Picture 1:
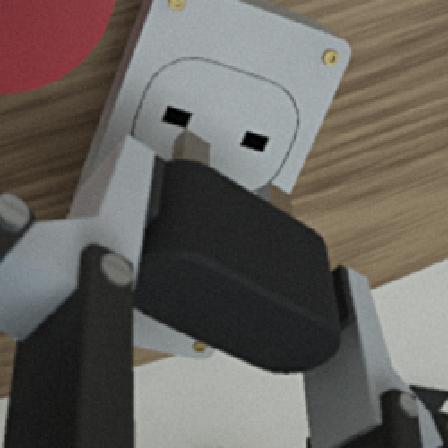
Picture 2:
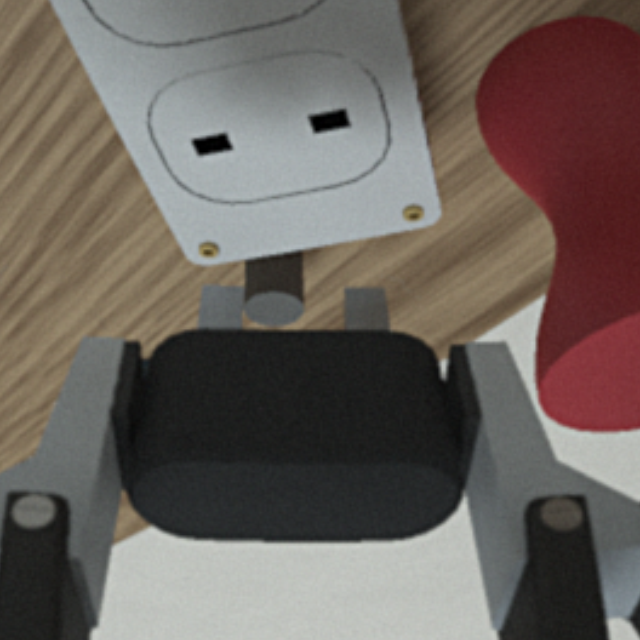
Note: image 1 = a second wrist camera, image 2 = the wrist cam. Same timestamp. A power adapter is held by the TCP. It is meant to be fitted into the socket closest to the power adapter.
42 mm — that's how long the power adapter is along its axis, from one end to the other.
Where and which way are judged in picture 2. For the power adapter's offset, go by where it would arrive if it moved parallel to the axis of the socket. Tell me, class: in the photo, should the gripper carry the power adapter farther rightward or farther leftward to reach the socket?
It should carry it farther leftward.
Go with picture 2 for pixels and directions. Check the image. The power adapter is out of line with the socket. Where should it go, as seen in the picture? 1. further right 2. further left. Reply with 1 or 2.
2
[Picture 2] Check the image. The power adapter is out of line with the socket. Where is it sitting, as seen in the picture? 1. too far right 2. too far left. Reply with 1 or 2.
1
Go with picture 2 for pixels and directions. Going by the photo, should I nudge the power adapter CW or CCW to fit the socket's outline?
Nudge it 16° CCW.
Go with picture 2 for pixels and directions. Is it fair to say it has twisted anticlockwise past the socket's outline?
No
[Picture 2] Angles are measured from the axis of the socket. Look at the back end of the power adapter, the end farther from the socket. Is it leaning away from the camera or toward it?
Toward it
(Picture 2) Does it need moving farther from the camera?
No.
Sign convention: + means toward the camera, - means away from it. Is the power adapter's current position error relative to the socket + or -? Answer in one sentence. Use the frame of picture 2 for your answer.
The error is -.
